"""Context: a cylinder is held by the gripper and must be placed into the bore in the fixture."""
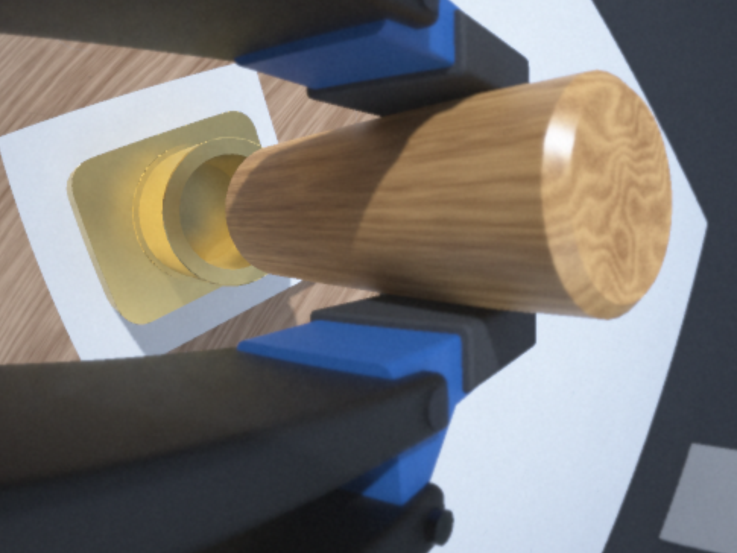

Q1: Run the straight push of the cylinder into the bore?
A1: Yes. It's lined up and straight, so push it straight in.

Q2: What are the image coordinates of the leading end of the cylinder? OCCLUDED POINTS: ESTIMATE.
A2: (282, 210)

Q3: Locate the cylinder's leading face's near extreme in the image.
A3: (230, 211)

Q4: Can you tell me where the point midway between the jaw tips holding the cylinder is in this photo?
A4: (462, 203)

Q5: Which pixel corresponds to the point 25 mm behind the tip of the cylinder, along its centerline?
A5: (338, 207)

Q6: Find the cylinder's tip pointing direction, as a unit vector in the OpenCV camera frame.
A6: [-0.73, 0.06, 0.68]

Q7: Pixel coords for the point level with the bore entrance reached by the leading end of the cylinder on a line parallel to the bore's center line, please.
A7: (232, 211)

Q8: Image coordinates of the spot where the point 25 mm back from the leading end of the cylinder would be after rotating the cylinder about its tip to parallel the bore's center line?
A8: (337, 208)
